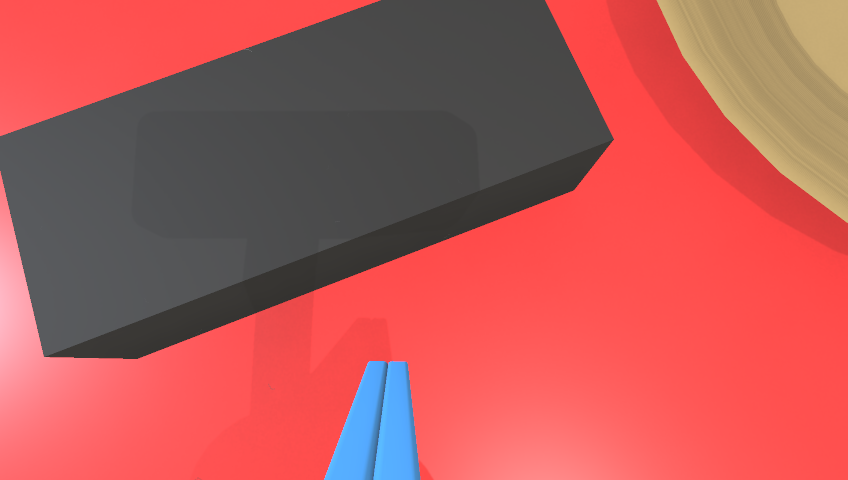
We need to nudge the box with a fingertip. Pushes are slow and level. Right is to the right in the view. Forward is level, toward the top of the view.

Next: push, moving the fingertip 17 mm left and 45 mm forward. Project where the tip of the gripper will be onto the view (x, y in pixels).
(317, 179)

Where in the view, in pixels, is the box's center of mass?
(316, 167)

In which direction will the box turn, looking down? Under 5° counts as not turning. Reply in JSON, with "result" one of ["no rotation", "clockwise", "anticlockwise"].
{"result": "no rotation"}
